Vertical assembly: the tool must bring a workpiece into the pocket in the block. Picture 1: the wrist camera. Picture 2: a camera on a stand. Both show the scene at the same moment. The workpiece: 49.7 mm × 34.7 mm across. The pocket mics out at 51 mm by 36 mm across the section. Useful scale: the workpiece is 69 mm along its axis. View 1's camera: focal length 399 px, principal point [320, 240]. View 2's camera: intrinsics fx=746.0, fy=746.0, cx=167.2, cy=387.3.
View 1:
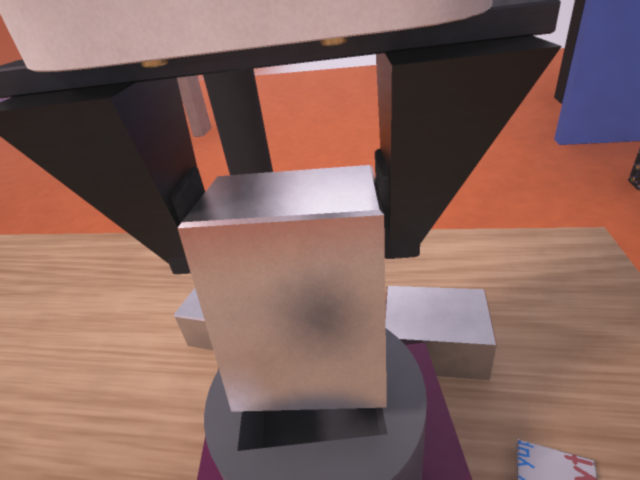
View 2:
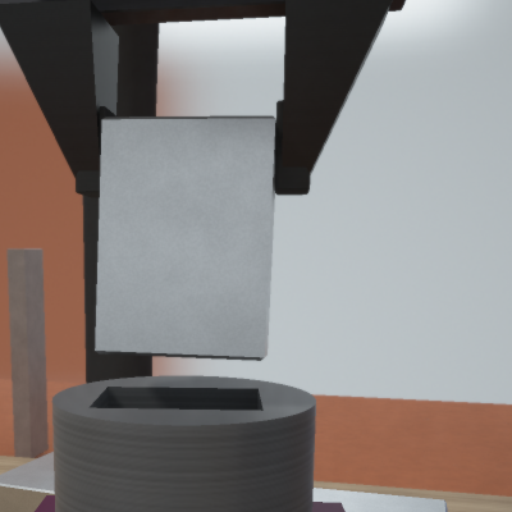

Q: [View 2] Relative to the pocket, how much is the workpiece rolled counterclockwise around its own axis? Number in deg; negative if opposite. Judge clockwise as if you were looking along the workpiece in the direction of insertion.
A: -5

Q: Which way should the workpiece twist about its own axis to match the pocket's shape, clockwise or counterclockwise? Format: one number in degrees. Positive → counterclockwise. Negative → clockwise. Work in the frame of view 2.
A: +5

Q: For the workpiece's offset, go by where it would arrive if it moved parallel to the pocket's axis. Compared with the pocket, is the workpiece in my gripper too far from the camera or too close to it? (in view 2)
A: It's too far from the camera.

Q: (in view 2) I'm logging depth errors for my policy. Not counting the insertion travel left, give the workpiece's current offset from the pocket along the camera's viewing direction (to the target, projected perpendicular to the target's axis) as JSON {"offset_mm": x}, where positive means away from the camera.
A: {"offset_mm": 1.1}

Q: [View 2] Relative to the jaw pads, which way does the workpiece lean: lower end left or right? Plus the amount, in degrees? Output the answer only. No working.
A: left, 1°

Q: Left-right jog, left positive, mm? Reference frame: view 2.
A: 2.1 mm

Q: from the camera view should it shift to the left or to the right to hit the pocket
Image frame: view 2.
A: to the left

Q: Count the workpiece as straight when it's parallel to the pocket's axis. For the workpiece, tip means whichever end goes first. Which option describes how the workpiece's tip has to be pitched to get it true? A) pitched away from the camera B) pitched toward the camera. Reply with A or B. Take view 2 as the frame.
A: A

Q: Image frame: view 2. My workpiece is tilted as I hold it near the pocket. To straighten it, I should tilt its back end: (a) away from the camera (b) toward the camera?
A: b
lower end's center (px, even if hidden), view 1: [311, 369]
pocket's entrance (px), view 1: [310, 395]
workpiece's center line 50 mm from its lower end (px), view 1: [294, 248]
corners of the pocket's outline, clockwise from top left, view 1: [247, 363], [370, 349], [387, 434], [237, 451]
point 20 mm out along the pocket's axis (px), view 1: [303, 360]
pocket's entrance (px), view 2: [179, 397]
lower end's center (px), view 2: [186, 355]
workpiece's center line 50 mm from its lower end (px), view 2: [192, 193]
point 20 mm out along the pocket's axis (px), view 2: [179, 334]
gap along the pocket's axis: 13.1 mm
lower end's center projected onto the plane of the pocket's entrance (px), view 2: [185, 397]
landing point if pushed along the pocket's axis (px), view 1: [315, 391]
